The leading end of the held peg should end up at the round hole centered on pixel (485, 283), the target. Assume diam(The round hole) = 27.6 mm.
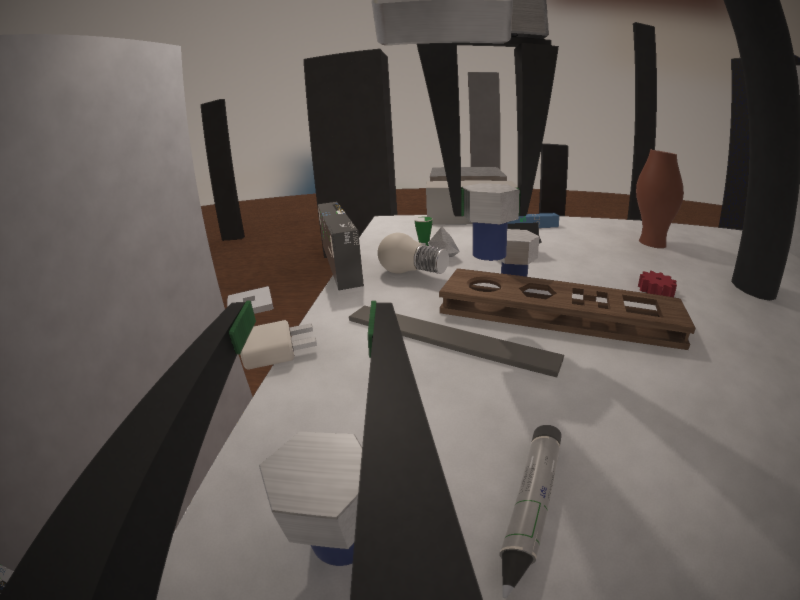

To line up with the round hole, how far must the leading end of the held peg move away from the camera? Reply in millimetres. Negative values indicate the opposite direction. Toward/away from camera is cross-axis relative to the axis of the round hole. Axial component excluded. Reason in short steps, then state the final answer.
Bottom at [489, 254], round hole at [485, 283]
Gap along the axis ≈ 33.3 mm
Pushed straight in, it lands at [487, 294]
Its miss has a component of 10.0 px closer to the camera
Scale that way ≈ 0.51 px/mm
Offset = 10.0 / 0.51 = 19.6 mm
=> 19.6
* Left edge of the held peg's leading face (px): [472, 254]
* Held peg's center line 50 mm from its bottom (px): [490, 190]
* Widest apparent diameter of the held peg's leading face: 34 px
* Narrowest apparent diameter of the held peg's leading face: 12 px
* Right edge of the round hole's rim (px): [501, 284]
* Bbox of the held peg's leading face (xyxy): [472, 249, 506, 260]
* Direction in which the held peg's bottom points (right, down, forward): [0.07, 0.89, 0.45]
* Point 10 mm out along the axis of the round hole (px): [485, 272]
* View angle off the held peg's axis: 70 deg
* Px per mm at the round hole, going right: 1.2
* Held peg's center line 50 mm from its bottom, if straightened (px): [490, 189]
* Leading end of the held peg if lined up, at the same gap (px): [486, 246]
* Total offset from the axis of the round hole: 19.6 mm
